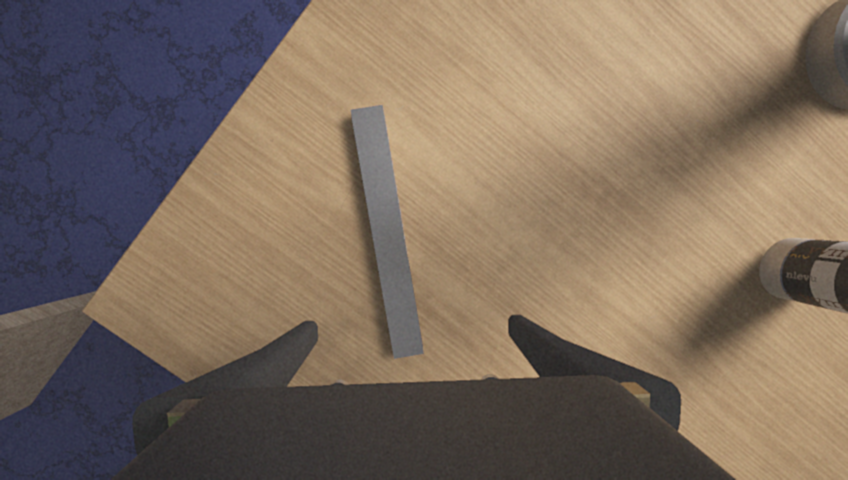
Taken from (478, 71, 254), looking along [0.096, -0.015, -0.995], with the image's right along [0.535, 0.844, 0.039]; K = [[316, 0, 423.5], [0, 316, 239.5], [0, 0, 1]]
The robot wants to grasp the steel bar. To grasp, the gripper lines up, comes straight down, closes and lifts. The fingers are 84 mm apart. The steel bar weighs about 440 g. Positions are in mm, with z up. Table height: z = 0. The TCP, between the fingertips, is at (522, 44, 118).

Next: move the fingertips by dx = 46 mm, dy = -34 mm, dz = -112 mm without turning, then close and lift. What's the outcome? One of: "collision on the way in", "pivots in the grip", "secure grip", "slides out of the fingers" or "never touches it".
pivots in the grip

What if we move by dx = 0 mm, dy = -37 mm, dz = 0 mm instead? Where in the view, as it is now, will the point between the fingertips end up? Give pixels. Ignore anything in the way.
(344, 372)

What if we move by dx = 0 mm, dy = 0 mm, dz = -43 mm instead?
(414, 300)

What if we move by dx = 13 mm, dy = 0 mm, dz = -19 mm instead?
(427, 336)

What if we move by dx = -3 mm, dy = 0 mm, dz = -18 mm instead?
(410, 310)

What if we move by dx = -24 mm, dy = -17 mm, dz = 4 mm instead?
(349, 306)

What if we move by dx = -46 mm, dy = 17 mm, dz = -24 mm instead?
(392, 219)

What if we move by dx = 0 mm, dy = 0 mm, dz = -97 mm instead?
(413, 281)
